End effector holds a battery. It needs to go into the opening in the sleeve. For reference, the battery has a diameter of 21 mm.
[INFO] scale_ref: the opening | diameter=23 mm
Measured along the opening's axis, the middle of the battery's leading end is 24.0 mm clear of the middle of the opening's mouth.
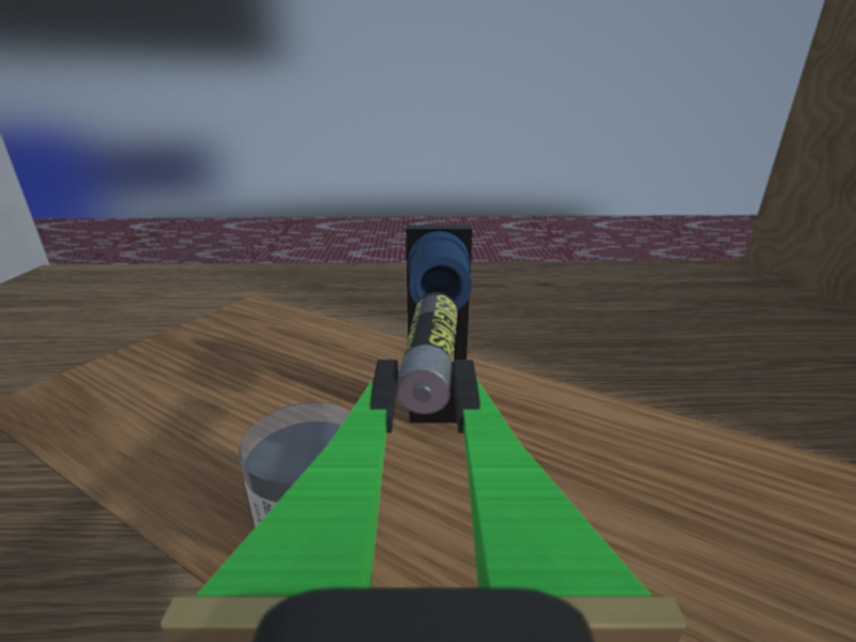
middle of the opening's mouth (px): [440, 286]
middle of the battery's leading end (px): [436, 310]
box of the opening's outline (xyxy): [420, 266, 461, 305]
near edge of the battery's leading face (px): [435, 291]
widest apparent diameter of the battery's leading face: 41 px
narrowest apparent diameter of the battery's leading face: 36 px
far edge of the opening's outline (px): [441, 305]
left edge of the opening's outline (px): [420, 287]
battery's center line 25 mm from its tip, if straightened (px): [437, 332]
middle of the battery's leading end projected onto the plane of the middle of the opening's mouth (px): [435, 292]
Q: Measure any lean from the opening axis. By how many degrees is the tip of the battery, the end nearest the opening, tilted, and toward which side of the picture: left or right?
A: 6° to the right
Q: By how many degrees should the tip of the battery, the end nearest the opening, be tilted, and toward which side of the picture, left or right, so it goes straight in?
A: 6° to the left
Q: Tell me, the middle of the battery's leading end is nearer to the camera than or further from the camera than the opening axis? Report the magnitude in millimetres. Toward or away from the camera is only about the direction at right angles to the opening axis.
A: 3.6 mm further
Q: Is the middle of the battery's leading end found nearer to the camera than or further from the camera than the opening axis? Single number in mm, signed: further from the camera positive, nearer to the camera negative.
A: 3.6
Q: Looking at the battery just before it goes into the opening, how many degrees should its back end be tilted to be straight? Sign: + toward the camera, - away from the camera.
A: +2°
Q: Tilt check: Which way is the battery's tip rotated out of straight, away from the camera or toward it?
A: The tip is rotated 2° toward the camera.
